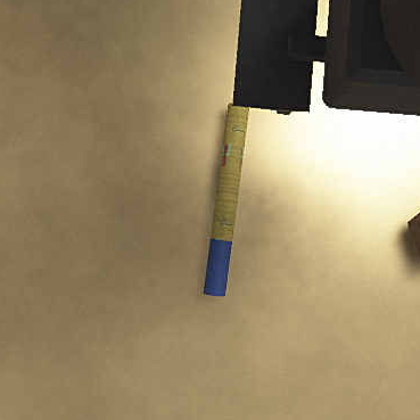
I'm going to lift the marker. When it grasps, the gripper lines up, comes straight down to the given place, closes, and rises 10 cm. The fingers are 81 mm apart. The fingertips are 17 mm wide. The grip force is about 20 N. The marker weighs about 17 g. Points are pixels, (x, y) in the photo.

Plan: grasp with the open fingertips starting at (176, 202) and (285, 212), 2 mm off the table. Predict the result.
It's held firmly, and lifts cleanly.
